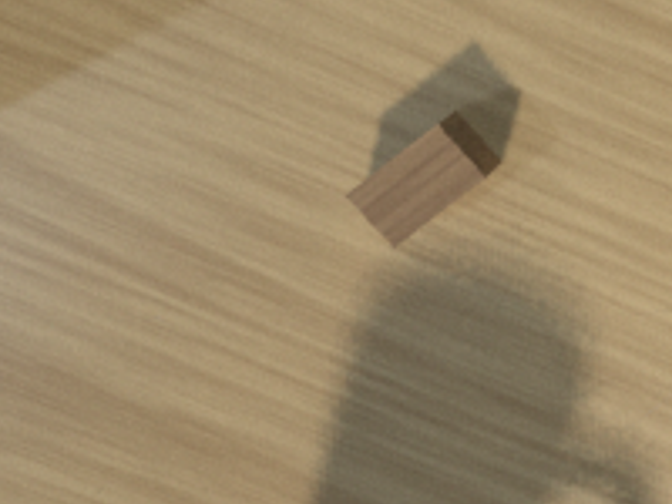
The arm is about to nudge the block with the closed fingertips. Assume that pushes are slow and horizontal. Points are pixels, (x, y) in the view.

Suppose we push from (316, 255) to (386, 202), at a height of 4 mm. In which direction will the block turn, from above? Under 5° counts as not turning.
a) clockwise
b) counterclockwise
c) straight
c

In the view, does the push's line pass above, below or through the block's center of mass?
Through it

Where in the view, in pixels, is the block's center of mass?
(425, 178)

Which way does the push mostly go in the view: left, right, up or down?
right
